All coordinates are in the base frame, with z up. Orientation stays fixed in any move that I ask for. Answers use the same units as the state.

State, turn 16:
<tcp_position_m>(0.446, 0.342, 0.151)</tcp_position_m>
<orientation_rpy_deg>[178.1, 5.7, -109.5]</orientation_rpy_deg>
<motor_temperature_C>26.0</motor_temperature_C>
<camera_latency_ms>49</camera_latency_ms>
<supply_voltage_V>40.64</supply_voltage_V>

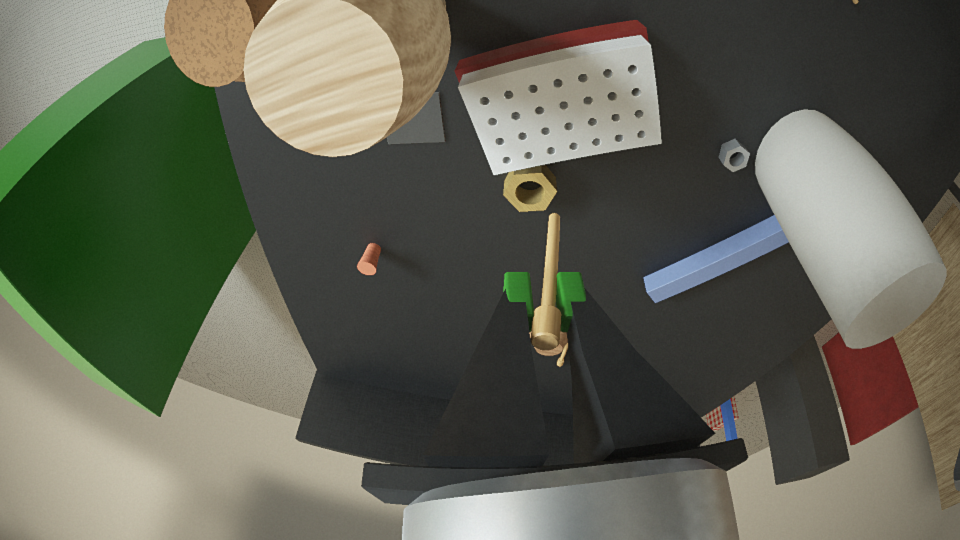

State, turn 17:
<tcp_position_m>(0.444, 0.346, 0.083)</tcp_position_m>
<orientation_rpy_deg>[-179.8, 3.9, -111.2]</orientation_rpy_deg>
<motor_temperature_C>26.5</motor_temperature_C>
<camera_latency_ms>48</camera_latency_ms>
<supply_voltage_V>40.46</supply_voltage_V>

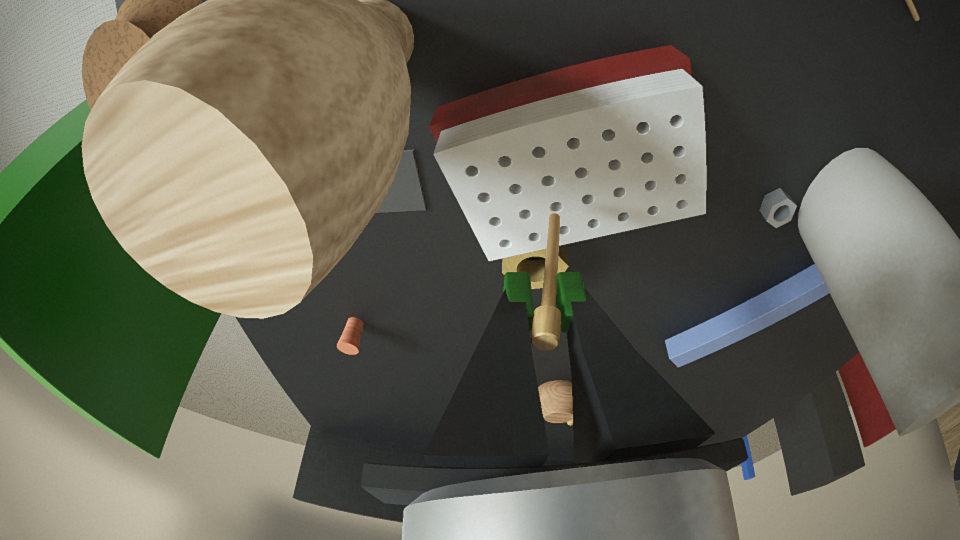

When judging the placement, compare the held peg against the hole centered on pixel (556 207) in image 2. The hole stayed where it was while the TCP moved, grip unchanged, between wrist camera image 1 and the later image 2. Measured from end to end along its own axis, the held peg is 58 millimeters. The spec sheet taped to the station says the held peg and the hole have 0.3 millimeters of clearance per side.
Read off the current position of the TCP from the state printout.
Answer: (0.444, 0.346, 0.083)

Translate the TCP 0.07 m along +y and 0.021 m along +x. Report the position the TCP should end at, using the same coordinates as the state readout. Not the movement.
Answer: (0.465, 0.416, 0.083)

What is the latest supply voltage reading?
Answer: 40.46 V

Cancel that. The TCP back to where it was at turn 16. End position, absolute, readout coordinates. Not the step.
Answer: (0.446, 0.342, 0.151)
